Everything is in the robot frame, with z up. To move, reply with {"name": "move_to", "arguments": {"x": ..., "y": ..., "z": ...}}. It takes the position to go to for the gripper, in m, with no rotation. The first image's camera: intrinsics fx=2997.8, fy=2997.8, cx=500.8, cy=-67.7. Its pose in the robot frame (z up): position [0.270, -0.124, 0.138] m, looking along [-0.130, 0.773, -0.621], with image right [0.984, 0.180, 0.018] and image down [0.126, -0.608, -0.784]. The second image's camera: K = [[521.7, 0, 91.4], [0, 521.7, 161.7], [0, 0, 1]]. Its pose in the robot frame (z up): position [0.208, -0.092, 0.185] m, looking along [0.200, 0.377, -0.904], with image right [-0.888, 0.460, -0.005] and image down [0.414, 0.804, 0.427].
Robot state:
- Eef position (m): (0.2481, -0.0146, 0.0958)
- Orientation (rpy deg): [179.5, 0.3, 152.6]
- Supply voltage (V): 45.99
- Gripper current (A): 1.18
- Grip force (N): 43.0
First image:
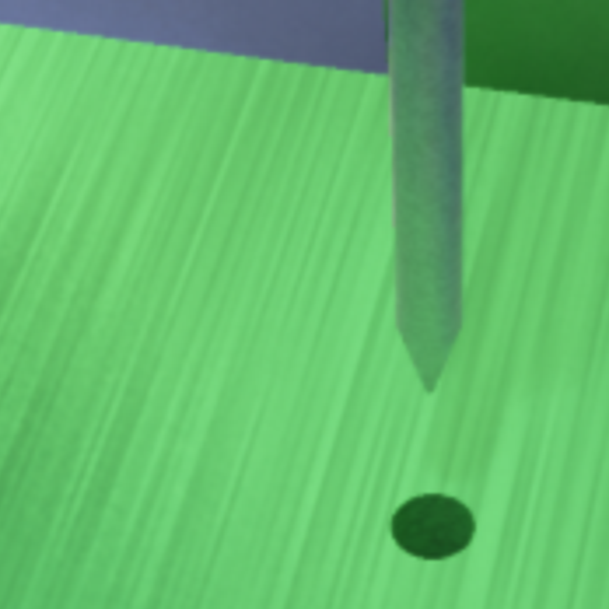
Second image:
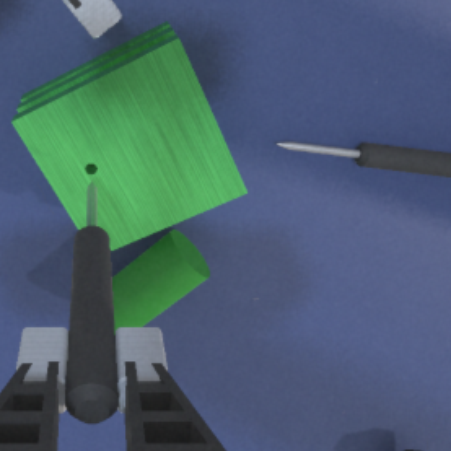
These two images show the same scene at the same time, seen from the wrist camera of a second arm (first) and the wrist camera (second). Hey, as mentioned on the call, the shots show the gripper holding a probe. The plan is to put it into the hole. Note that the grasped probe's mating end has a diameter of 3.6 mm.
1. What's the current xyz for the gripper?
(0.2481, -0.0146, 0.0958)
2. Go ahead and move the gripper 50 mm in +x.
{"name": "move_to", "arguments": {"x": 0.2981, "y": -0.0146, "z": 0.0958}}
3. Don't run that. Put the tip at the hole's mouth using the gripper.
{"name": "move_to", "arguments": {"x": 0.2484, "y": -0.0148, "z": 0.0850}}
